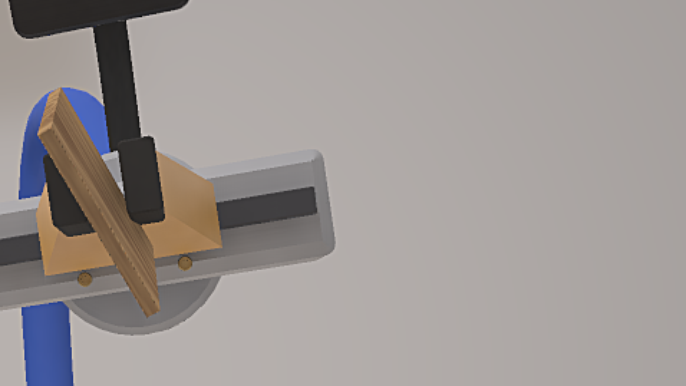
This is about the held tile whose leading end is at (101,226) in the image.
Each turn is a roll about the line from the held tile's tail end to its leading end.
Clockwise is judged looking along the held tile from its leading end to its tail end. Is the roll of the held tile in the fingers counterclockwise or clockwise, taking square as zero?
Counterclockwise

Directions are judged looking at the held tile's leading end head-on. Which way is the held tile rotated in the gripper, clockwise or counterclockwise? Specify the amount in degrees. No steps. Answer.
Counterclockwise, 20°

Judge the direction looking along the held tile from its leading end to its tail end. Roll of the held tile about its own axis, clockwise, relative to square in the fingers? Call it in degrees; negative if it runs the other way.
-20

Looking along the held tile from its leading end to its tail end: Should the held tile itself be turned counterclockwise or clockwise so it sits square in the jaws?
Clockwise
